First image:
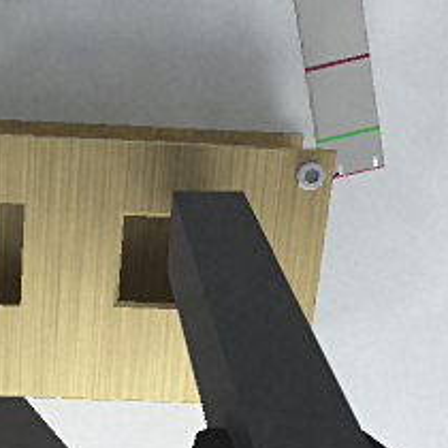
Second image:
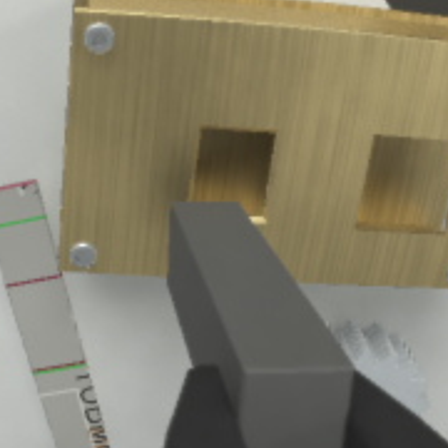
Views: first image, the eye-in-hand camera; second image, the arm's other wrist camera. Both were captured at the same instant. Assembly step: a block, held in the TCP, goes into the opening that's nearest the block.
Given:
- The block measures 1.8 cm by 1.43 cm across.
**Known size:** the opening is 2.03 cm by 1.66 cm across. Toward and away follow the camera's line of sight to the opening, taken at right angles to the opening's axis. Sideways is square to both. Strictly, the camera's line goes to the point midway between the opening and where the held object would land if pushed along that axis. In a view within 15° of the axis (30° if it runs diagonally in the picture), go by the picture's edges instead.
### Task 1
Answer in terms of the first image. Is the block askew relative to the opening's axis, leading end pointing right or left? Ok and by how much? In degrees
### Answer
right, 6°
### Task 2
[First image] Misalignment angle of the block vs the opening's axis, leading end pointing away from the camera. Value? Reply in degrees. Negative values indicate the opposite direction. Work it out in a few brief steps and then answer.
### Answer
Leading end at (203, 230)
50 mm back along its center line: (254, 370)
If it were straight, that would be at (263, 311)
The difference has a component of 50.2 px away from the camera
At about 5.94 px/mm, that's 50.2 / 5.94 = 8.5 mm
Its tail end leans asin(8.5 / 50) = 10° that way, so its leading end points toward the camera
Final answer: -10
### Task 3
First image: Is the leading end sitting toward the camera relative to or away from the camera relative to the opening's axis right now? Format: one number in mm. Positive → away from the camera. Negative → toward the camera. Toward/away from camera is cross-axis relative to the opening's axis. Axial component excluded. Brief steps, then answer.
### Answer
The first image: leading end at (203, 230), opening at (158, 261)
The second image: leading end at (202, 242), opening at (233, 175)
Let g be the gap along the axis, d the offset away from the first image's camera, and s the offset to the right in the first image
s ≈ 11.9 mm
In the first image it looks -2.0 mm out along the axis: 0.31 g + 0.95 d - 0.09 s = -2.0
In the second image it looks 11.0 mm out along the axis: 0.44 g - 0.89 d + 0.11 s = 11.0
Solving: g = 12.1 mm, d = -4.9 mm
Final answer: -4.9
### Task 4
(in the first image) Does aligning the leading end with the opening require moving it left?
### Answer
yes
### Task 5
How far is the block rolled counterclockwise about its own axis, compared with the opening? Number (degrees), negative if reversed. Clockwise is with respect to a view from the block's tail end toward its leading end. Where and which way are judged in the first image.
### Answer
3
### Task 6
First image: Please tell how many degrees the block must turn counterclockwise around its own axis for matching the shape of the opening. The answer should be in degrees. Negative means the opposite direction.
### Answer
-3
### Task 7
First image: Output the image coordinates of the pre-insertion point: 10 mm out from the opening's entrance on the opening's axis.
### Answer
(164, 274)
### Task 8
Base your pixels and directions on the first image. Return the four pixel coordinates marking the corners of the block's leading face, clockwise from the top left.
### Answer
(174, 192), (240, 192), (232, 266), (169, 266)
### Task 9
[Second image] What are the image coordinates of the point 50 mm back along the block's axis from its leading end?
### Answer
(247, 336)
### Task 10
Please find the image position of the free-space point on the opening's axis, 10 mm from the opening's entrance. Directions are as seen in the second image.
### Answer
(241, 195)
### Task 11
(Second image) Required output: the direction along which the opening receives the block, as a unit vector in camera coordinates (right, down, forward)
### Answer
[0.03, -0.43, 0.90]
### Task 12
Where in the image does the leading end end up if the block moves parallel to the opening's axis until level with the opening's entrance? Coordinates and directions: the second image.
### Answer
(195, 217)
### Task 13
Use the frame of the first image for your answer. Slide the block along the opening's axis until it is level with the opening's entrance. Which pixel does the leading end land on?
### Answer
(194, 216)
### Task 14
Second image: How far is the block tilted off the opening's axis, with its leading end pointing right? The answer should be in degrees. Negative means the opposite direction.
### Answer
-5
